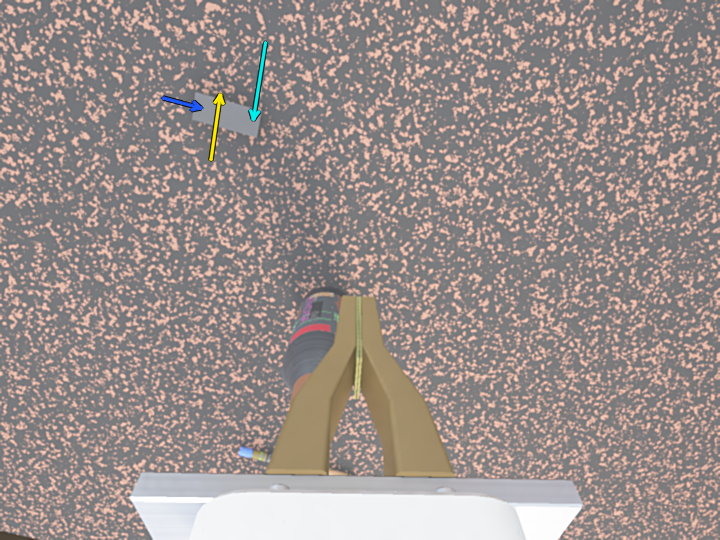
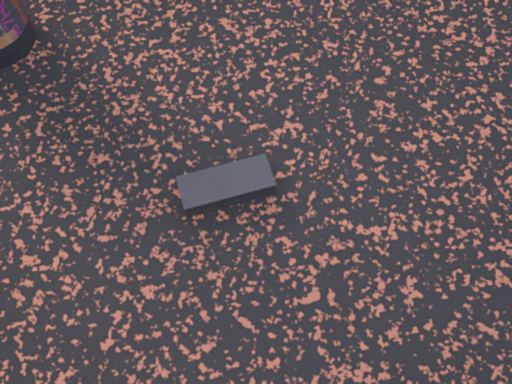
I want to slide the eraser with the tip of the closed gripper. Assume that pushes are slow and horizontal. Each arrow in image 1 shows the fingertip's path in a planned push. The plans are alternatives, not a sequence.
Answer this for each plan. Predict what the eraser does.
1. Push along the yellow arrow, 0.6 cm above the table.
It slides, and turns clockwise by about 55° (seen from above).
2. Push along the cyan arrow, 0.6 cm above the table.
It slides, and turns clockwise by about 35° (seen from above).
